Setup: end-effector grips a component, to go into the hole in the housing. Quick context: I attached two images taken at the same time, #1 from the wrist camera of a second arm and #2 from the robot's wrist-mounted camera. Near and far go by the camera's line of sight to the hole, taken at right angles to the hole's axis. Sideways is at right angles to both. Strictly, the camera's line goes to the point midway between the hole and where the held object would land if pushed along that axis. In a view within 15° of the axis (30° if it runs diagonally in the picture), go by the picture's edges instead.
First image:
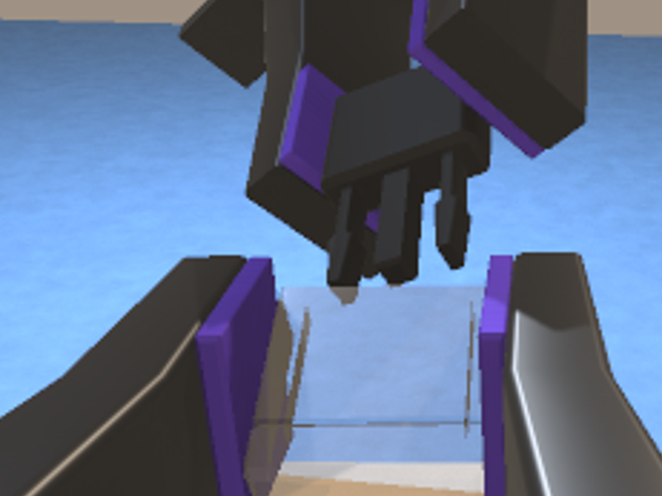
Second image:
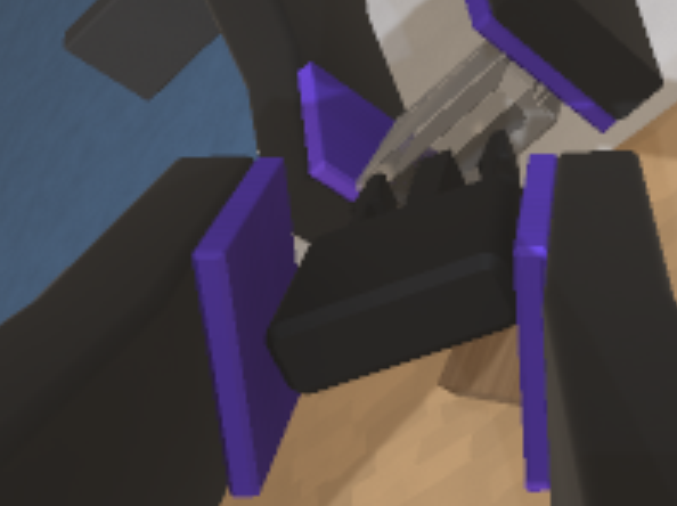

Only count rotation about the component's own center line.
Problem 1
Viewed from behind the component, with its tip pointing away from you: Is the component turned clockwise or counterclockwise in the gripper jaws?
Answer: counterclockwise
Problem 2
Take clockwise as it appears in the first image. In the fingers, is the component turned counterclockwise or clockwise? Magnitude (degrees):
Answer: 19° clockwise
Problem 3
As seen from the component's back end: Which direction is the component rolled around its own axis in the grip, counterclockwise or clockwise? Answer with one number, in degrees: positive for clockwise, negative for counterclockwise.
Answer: -19
